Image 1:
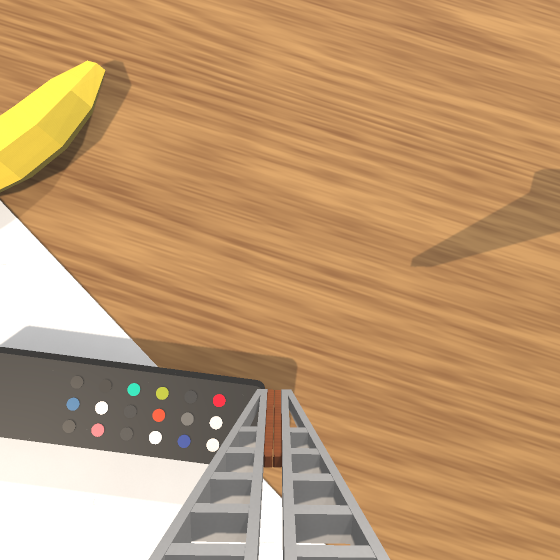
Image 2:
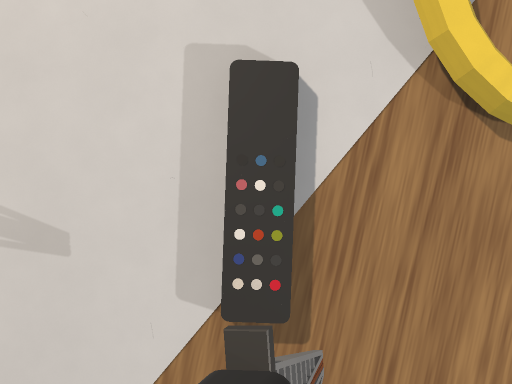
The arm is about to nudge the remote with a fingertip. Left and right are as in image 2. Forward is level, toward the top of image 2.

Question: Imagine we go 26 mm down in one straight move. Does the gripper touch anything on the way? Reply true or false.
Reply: false
